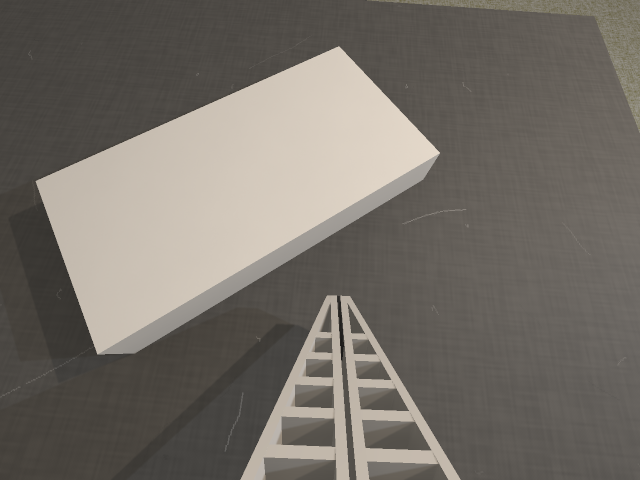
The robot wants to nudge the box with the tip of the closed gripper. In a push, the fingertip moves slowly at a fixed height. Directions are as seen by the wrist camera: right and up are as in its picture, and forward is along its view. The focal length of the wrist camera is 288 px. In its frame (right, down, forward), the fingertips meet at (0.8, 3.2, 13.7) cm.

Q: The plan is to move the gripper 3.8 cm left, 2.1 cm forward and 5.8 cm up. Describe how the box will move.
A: It slides along with almost no turn.

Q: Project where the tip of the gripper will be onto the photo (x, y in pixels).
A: (265, 192)
